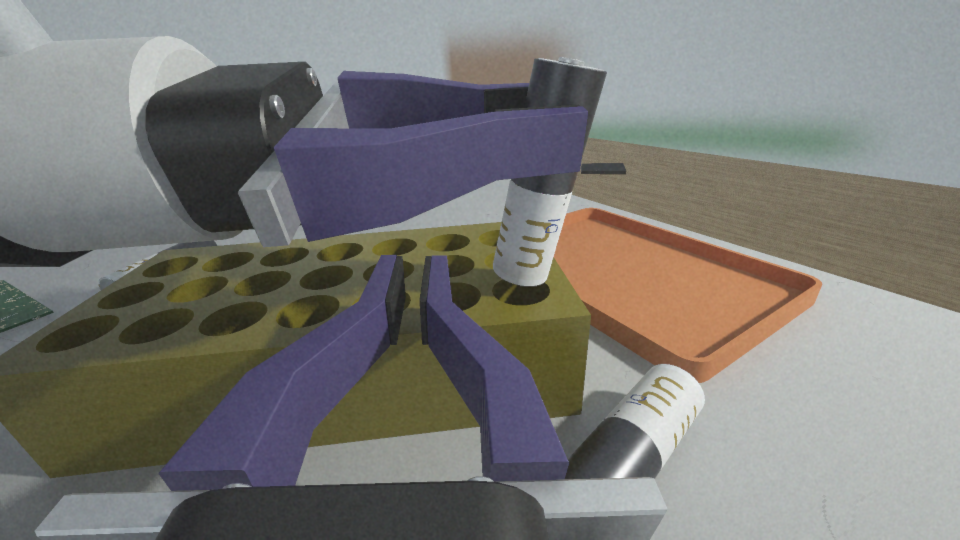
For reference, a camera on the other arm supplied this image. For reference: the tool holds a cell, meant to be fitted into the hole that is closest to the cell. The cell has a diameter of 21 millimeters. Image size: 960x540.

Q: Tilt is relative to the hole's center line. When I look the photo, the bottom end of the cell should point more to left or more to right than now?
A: right

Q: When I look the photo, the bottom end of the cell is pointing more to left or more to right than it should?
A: left

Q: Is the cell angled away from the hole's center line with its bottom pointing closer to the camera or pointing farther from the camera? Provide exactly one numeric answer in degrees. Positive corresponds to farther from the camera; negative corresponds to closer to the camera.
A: 2.9

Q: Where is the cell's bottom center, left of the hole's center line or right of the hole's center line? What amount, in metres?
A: 0.000 m

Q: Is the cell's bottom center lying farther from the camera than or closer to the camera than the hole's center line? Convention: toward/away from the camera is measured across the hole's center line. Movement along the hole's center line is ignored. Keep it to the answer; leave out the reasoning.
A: farther

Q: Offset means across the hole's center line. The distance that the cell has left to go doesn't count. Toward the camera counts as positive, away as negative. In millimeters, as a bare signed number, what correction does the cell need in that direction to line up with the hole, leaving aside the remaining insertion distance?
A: 4

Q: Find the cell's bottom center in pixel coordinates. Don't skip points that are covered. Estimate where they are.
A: (519, 271)

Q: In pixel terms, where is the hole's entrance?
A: (520, 289)

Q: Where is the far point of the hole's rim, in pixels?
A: (520, 276)

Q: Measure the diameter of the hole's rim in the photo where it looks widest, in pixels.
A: 58

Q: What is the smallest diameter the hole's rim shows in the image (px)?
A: 29

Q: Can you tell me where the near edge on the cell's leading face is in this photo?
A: (519, 286)

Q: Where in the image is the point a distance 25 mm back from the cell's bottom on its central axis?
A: (534, 210)

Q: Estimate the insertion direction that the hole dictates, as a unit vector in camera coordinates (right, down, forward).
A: [0.05, 0.89, 0.46]

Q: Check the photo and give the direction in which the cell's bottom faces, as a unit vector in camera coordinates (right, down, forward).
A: [-0.15, 0.84, 0.51]

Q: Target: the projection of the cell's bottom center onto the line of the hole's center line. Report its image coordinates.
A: (520, 276)

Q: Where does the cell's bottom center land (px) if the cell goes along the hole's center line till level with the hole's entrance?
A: (519, 284)
